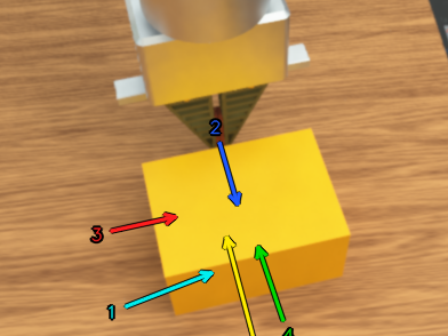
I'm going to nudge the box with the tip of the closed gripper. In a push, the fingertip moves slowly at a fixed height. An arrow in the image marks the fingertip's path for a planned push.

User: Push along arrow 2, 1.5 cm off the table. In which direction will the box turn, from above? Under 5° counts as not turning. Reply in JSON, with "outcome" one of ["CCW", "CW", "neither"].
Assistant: {"outcome": "neither"}
